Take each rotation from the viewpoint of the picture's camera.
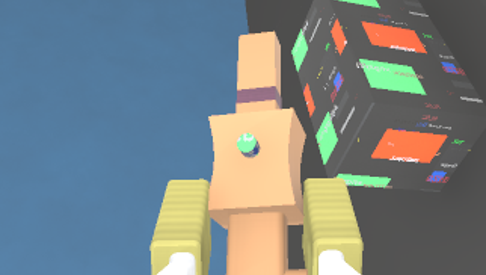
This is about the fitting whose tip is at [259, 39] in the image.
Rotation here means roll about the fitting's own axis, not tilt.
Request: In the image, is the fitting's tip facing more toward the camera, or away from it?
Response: Away
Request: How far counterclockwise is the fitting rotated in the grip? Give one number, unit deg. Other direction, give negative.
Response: 14
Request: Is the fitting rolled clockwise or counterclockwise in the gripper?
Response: Counterclockwise
